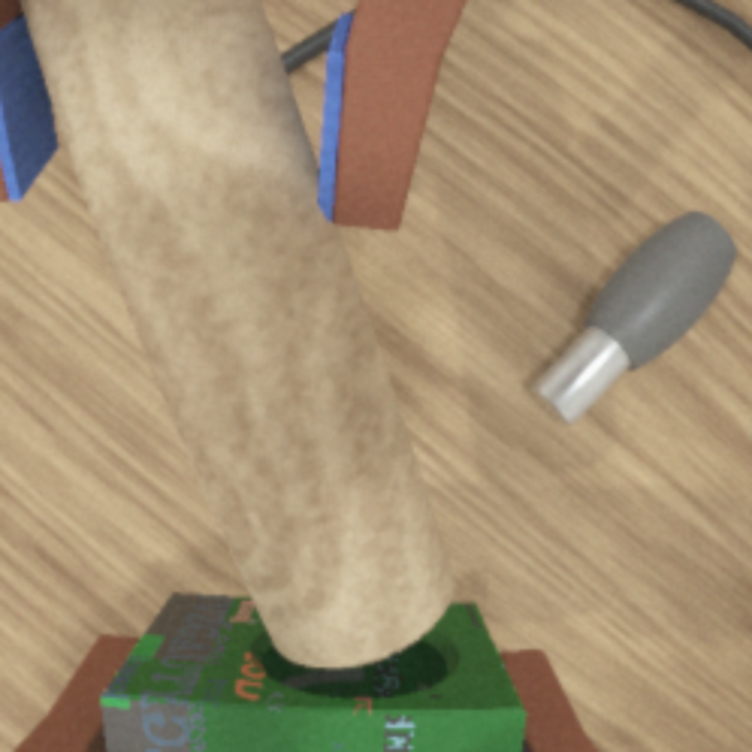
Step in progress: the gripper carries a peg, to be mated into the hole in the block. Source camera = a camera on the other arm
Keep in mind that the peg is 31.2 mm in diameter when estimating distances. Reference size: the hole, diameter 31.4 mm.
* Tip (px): [365, 613]
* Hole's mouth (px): [355, 650]
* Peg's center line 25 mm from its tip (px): [313, 481]
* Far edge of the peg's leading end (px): [360, 571]
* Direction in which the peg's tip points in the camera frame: [0.31, 0.90, 0.31]
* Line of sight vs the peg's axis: 57°
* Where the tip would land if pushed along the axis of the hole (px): [364, 656]

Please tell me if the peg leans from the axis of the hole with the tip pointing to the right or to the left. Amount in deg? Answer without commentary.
20° right

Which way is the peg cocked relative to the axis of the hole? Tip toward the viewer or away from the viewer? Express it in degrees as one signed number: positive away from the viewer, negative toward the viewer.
14

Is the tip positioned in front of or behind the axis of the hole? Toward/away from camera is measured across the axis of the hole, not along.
In front

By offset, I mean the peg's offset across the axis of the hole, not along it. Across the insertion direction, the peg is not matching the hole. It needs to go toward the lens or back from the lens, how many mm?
Back from the lens, 2.0 mm.
